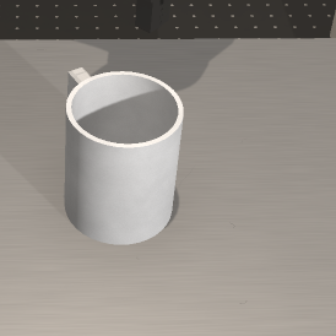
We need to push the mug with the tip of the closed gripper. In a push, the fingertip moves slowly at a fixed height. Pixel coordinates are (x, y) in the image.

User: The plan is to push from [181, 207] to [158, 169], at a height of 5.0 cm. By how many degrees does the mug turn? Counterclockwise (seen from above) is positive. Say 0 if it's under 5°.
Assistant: 14

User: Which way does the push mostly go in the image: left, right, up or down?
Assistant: up
